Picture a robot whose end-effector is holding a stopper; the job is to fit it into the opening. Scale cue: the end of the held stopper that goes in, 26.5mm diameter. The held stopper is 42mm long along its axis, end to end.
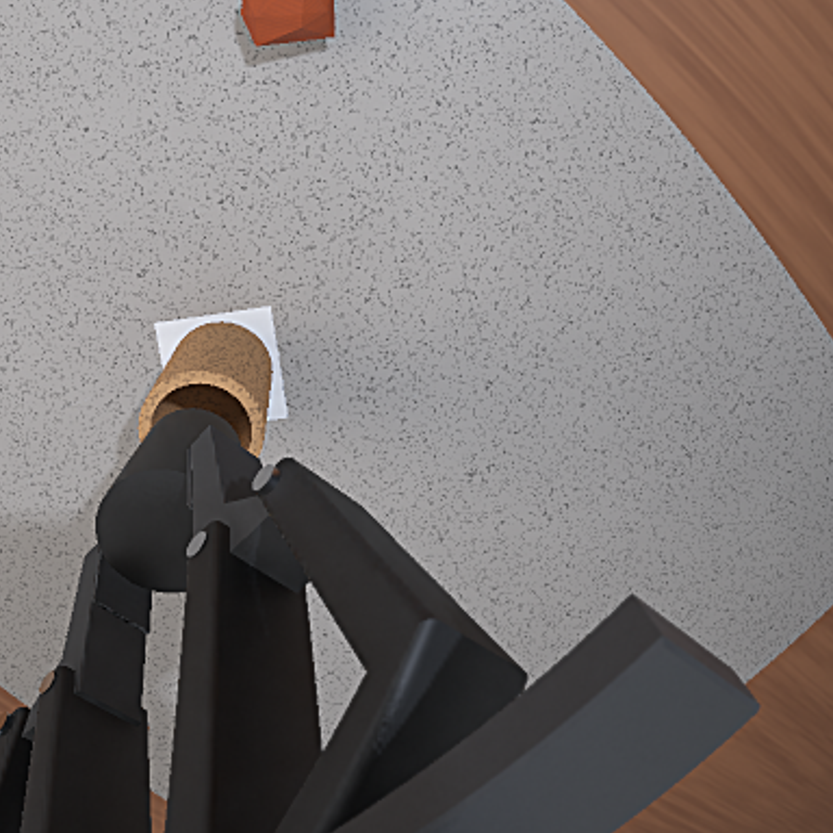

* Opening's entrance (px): (200, 431)
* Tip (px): (193, 454)
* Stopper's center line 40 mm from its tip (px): (166, 528)
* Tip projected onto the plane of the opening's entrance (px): (201, 431)
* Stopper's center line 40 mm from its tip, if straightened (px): (166, 529)

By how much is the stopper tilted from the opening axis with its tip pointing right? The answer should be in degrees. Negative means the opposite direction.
0

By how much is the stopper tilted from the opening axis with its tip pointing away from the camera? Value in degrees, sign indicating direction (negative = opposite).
0
